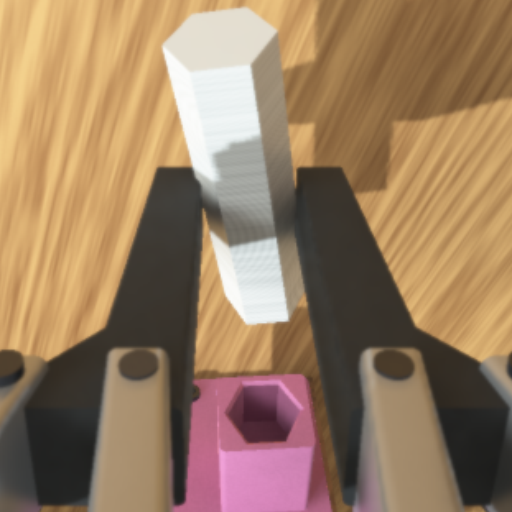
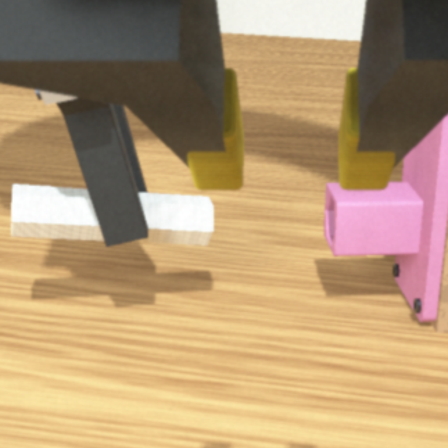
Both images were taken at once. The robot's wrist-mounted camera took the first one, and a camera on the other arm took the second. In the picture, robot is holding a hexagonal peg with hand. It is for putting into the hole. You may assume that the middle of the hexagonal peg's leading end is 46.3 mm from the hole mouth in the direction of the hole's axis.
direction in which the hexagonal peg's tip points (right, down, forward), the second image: [0.95, 0.03, 0.32]
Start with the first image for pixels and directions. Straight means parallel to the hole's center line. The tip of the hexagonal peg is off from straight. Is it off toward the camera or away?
away
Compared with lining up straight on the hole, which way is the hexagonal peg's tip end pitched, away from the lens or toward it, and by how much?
Away from the lens, 9°
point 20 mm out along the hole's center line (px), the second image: [277, 220]
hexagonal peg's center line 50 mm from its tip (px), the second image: [69, 213]
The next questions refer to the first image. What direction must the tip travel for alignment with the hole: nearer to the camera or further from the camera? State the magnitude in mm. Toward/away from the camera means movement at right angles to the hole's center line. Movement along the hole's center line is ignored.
further, 0.5 mm
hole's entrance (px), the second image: [330, 219]
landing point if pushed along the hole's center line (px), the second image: [330, 218]
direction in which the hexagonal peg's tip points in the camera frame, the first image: [0.14, 0.72, 0.68]
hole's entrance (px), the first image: [264, 410]
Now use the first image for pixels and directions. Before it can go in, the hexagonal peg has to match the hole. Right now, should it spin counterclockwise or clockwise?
counterclockwise
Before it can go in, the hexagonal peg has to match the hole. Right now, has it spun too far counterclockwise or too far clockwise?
clockwise
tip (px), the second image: [207, 221]
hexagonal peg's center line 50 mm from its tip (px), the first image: [236, 129]
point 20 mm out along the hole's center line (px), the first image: [266, 363]
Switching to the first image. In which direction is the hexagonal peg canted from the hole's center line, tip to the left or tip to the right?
right
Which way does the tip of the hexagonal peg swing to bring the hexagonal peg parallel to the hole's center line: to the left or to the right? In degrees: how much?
left, 7 degrees
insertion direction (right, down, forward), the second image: [0.99, -0.03, 0.14]
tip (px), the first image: [265, 292]
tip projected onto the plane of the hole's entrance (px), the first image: [261, 412]
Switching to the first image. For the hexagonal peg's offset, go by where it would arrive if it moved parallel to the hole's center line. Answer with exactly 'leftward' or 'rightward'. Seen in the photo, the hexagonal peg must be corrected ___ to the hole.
rightward
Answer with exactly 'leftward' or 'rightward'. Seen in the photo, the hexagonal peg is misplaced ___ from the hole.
leftward
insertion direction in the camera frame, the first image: [0.01, 0.82, 0.58]
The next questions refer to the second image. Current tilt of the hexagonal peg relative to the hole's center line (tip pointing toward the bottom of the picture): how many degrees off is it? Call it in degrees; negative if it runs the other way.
4
